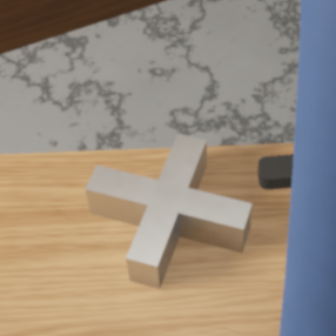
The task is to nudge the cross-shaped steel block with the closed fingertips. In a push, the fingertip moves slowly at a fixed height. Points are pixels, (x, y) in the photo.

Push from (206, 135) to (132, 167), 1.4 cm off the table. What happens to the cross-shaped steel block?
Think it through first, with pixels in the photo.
In the photo, it goes mostly left.
The center of mass is at (169, 208).
The push's line passes above the center of mass.
Pushing left, above the center of mass, turns it counterclockwise.
Answer: It slides, and turns counterclockwise by about 30° (seen from above).
